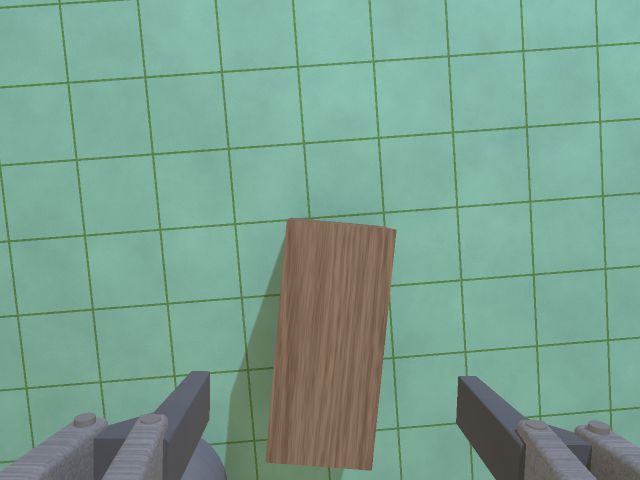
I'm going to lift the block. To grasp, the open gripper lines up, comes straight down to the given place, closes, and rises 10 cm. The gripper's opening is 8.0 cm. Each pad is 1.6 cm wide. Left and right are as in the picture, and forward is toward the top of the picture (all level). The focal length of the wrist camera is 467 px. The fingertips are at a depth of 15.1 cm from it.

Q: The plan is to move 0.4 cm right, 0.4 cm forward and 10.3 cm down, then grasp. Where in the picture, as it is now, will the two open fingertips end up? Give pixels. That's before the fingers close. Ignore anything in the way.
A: (257, 312) and (404, 316)

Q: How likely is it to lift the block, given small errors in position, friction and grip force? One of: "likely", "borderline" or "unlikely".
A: borderline

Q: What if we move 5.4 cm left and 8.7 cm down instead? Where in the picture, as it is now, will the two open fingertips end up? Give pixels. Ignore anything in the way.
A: (138, 328) and (297, 332)

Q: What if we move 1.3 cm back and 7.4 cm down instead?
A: (242, 361) and (408, 365)
